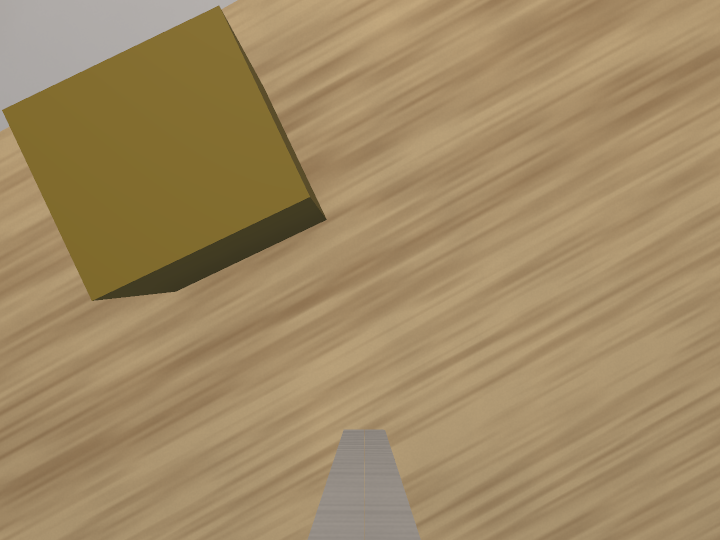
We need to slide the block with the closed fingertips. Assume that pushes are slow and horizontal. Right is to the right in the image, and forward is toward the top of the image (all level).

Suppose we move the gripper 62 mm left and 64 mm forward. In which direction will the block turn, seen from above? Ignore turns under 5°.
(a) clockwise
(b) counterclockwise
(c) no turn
a
